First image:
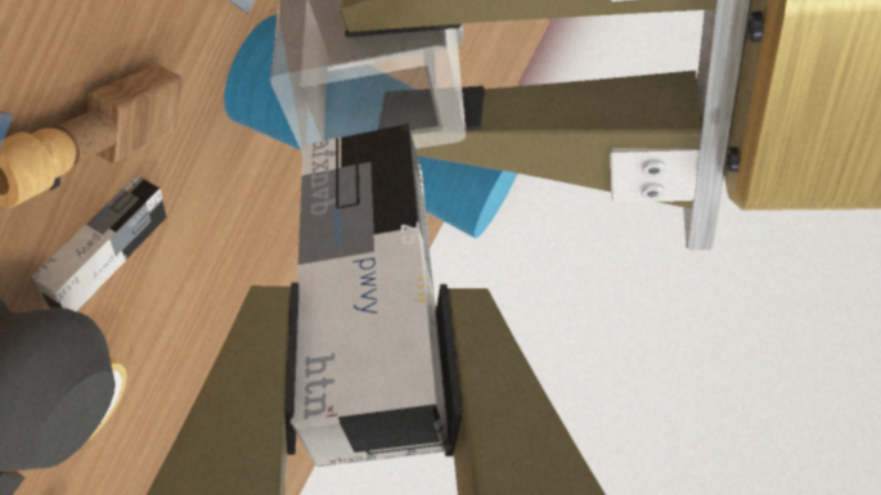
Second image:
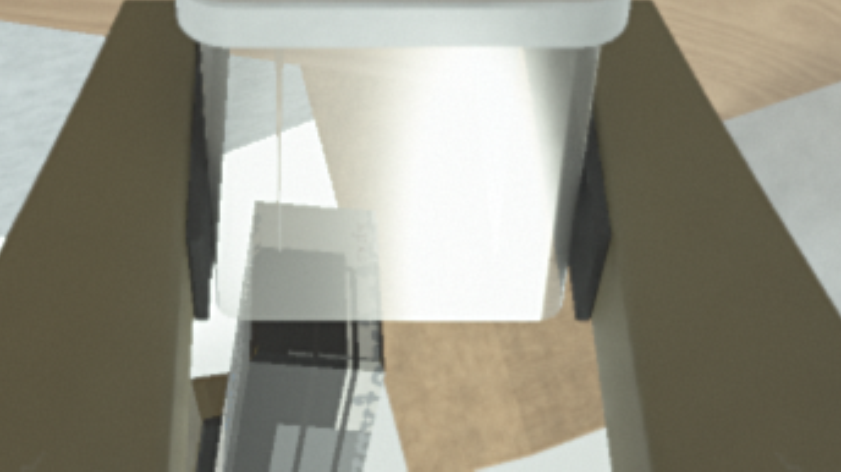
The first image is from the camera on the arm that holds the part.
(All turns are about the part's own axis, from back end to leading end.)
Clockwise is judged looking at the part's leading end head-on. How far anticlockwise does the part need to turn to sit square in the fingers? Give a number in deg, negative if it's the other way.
+15

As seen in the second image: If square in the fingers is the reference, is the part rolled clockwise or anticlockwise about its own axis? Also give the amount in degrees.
clockwise, 15°

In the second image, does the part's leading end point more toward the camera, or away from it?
toward

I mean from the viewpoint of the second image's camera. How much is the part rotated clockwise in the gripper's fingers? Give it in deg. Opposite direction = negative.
+15
